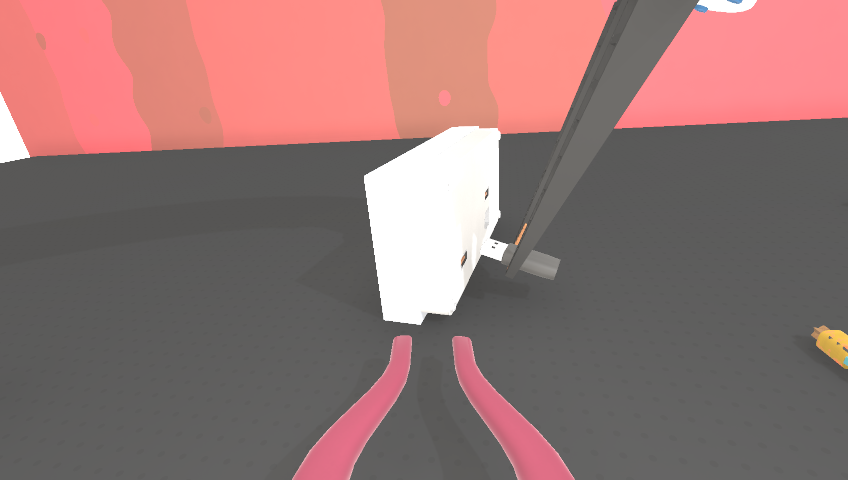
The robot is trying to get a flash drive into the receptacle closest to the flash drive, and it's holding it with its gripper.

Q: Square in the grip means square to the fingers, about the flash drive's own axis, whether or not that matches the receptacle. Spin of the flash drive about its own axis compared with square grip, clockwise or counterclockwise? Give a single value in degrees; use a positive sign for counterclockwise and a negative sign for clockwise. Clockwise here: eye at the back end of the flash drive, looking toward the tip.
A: 2
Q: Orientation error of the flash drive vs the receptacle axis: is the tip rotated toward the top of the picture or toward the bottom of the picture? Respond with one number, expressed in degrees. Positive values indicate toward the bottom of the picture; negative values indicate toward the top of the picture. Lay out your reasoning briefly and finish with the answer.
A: Tip at [483, 245]
30 mm back along its center line: [539, 264]
If it were straight, that would be at [542, 249]
The difference has a component of 15.0 px toward the bottom of the picture
At about 1.98 px/mm, that's 15.0 / 1.98 = 7.6 mm
Its back end leans asin(7.6 / 30) = 15° that way, so its tip points toward the top of the picture
Final answer: -15
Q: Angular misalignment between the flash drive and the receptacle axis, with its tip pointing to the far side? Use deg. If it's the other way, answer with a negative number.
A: -1
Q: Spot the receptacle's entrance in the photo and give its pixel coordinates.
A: [464, 259]
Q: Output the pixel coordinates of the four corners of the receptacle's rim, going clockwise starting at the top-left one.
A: [466, 249], [467, 258], [461, 268], [460, 259]
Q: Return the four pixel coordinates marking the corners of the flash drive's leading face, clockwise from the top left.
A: [487, 237], [486, 244], [479, 253], [481, 246]
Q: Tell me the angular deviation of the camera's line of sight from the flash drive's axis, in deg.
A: 80
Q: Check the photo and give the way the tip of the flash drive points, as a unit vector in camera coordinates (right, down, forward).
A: [-0.90, -0.31, 0.29]
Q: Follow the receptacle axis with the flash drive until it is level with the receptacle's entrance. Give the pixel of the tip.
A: [466, 244]
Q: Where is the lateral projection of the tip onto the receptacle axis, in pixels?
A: [481, 260]
